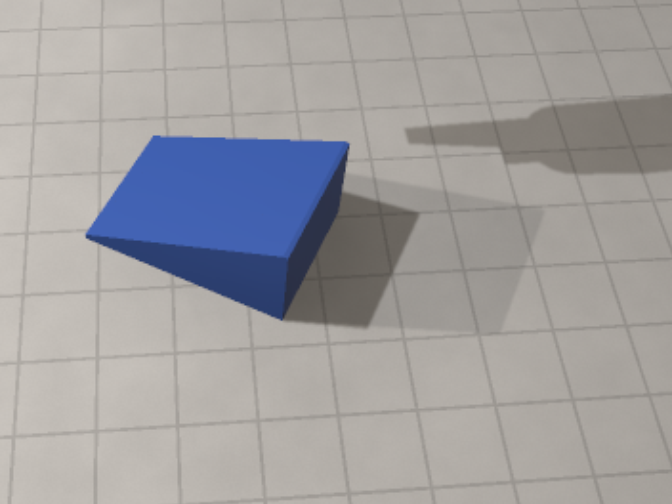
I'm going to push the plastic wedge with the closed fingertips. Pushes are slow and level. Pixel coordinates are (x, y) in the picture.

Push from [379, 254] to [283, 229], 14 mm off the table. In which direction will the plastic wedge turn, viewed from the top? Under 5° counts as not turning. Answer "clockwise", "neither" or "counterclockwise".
neither
